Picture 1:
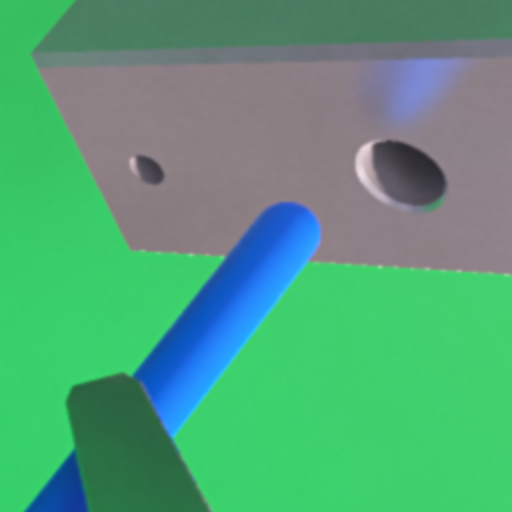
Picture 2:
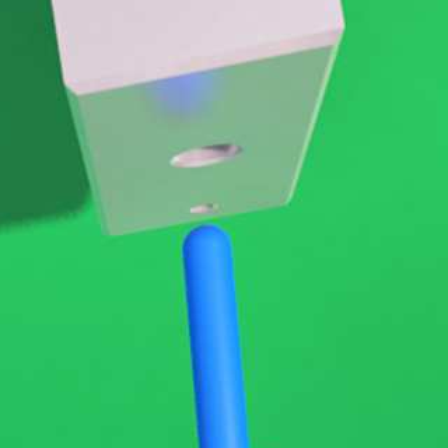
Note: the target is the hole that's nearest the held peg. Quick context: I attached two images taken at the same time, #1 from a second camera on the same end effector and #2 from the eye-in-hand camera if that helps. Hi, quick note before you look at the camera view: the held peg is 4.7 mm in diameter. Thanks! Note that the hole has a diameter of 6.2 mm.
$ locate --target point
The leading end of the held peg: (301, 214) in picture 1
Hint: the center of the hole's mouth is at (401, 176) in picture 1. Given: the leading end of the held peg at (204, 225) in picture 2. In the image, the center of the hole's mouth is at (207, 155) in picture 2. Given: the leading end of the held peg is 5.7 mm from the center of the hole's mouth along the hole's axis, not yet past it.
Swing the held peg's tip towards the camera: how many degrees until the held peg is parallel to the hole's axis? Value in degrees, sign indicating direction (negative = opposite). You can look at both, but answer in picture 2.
3
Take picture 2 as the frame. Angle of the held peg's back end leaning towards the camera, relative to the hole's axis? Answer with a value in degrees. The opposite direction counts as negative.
3
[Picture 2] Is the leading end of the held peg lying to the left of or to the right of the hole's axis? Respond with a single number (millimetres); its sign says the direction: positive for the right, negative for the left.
-1
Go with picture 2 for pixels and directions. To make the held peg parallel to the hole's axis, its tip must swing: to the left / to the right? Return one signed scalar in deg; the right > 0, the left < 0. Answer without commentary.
-4
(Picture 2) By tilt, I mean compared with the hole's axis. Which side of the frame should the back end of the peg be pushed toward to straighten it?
Right
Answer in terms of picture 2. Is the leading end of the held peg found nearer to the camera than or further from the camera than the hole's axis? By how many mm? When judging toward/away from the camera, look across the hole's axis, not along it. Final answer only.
5 mm further
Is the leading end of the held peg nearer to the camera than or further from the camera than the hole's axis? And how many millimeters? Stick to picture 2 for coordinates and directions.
5 mm further
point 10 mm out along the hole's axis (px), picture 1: (334, 268)
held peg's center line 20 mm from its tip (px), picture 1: (164, 390)
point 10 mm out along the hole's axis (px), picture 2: (223, 256)
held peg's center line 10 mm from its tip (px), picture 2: (213, 324)
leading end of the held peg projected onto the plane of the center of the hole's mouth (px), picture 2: (195, 169)
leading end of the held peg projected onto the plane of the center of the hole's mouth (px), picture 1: (338, 164)
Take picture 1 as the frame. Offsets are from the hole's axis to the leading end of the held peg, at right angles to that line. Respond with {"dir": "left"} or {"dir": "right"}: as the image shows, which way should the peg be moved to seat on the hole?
{"dir": "right"}
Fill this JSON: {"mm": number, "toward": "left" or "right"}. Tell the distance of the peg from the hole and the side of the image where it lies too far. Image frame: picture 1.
{"mm": 4, "toward": "left"}
